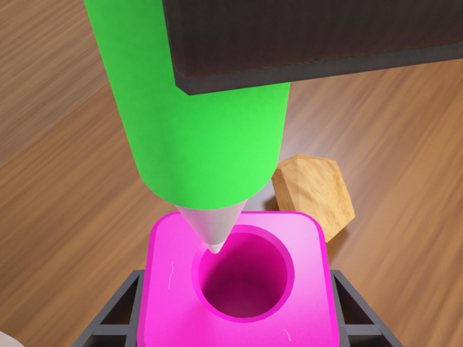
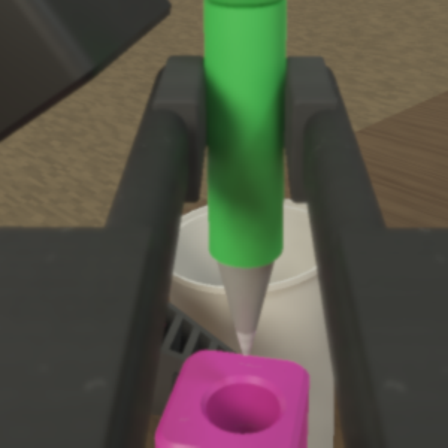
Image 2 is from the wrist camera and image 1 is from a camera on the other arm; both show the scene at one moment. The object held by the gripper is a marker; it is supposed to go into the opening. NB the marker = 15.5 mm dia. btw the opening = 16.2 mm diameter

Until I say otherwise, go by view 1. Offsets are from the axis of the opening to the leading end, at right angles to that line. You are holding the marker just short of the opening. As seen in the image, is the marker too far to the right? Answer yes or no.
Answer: No
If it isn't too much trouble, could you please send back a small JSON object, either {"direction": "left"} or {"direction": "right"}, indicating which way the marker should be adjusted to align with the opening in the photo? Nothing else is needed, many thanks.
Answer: {"direction": "right"}
